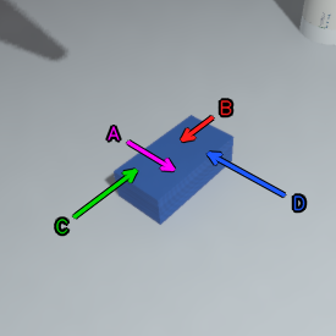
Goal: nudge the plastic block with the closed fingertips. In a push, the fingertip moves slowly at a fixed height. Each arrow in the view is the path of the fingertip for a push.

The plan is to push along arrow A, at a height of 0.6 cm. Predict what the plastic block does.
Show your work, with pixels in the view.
The push goes from (128, 142) to (172, 169).
In the view, it goes mostly right.
The center of mass is at (176, 165). Projected to the push's height, it's at (177, 171).
The push's line passes through the center of mass.
Pushing right, through the center of mass, slides it with almost no turn.
Answer: It slides along with almost no turn.
